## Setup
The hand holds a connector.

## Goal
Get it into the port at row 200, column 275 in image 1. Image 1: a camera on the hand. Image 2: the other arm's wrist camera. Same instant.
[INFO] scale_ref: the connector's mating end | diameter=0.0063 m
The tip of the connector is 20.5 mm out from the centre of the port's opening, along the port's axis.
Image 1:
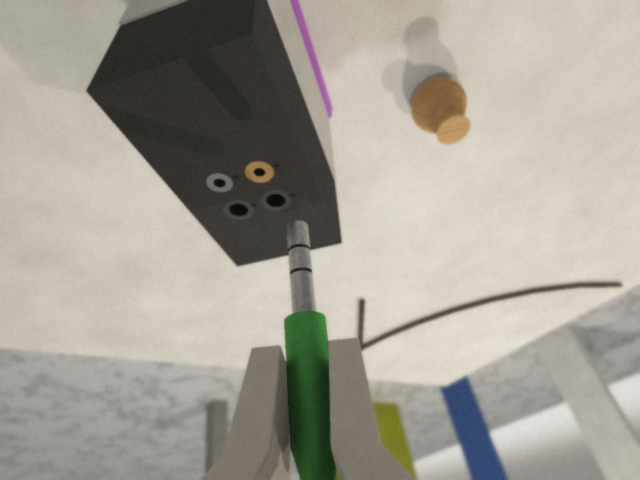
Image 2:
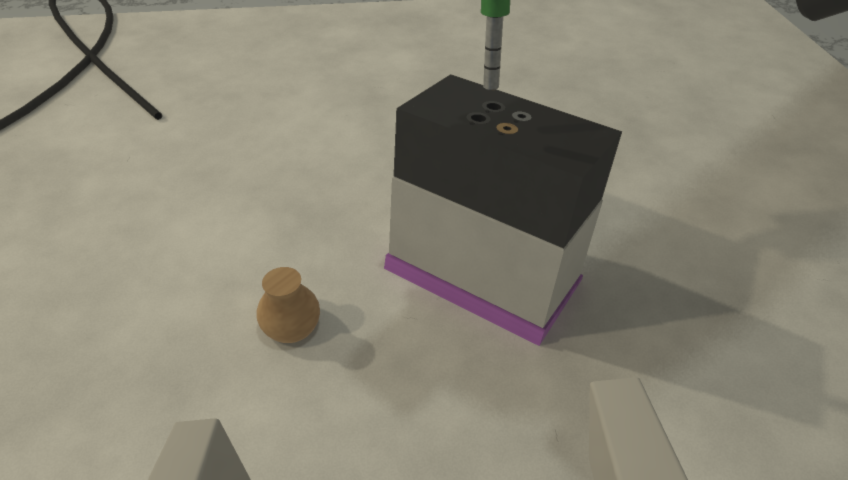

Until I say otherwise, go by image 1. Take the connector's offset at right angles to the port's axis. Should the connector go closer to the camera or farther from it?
Farther

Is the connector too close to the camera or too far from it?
Too close
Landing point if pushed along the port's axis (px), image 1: (295, 176)
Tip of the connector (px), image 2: (491, 88)
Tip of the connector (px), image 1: (296, 224)

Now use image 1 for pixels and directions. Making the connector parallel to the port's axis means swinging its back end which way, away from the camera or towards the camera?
Towards

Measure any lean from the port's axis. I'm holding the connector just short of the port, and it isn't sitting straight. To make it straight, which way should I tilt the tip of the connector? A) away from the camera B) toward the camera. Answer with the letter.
A
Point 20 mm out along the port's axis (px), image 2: (484, 75)
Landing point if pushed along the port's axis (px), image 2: (484, 133)
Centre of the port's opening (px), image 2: (478, 118)
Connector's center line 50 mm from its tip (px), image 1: (311, 401)
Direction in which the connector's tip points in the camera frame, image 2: [0.01, 0.79, 0.61]

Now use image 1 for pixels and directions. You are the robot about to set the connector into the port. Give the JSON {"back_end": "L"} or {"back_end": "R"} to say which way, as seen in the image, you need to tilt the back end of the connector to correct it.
{"back_end": "L"}

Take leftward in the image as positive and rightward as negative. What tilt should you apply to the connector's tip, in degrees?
-3°
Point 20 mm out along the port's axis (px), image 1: (275, 246)
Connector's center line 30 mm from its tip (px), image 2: (495, 12)

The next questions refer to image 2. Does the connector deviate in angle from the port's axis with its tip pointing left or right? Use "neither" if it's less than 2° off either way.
Right

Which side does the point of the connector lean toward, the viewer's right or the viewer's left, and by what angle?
The viewer's right, 5°
